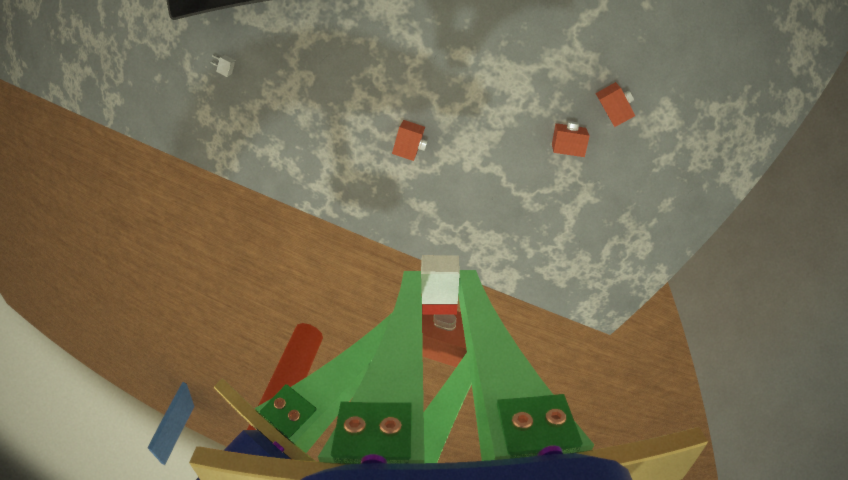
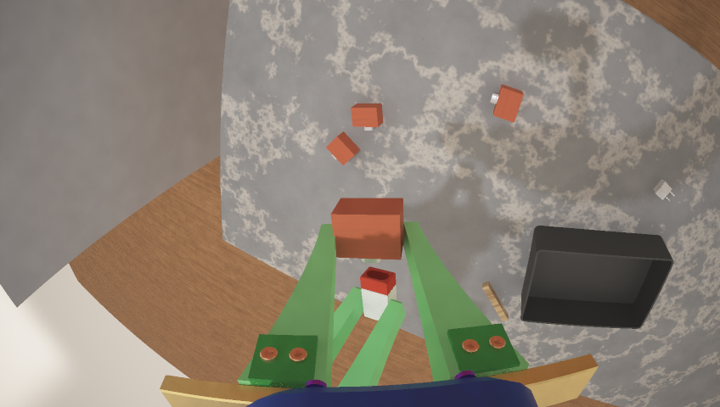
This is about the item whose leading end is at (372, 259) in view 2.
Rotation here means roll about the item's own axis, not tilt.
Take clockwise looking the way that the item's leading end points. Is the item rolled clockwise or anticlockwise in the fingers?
clockwise

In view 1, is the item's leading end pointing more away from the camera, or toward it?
toward

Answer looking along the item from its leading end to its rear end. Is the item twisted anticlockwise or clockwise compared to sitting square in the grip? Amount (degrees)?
anticlockwise, 13°

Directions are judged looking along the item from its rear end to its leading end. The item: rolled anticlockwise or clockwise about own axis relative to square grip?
clockwise

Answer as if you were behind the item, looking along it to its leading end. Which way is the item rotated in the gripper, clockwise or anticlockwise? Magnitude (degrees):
clockwise, 13°
